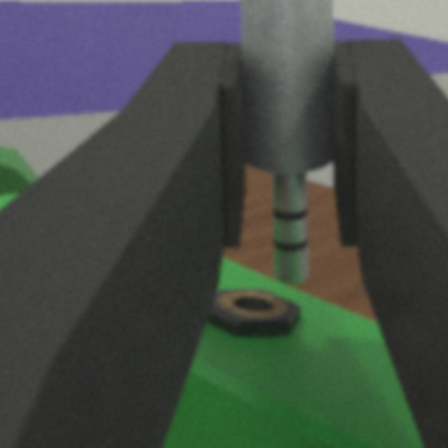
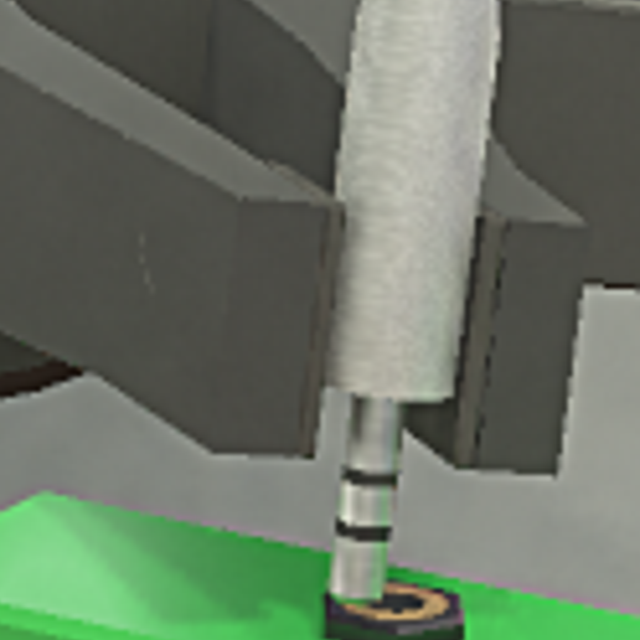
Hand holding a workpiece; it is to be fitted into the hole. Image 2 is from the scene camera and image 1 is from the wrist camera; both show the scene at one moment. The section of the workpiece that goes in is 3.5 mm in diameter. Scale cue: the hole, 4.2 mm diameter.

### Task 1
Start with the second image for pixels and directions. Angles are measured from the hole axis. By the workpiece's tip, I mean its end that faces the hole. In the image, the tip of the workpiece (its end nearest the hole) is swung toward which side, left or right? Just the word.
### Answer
left
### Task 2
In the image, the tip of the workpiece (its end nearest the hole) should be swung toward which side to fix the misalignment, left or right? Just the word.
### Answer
right
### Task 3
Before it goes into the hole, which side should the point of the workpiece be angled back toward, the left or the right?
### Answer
It should be angled back toward the right.
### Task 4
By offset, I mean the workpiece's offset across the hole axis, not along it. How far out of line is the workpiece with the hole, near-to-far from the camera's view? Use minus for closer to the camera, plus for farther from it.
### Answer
-5 mm
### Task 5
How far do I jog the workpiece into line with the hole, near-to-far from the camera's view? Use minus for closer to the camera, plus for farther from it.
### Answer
+5 mm
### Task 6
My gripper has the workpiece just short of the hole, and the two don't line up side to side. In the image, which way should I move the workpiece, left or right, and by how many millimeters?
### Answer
Right, 3 mm
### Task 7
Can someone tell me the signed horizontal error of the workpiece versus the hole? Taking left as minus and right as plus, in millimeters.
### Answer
-3 mm
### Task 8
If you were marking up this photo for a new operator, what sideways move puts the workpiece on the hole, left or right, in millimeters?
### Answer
Right, 3 mm
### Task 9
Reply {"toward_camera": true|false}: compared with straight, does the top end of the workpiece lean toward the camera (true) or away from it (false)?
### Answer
{"toward_camera": false}
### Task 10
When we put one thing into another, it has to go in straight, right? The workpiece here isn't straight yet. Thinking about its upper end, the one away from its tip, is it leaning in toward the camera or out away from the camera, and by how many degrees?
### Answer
Out away from the camera, 7 degrees.
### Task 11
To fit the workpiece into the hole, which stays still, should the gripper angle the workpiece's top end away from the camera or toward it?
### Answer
Angle the top end 7 degrees toward the camera.
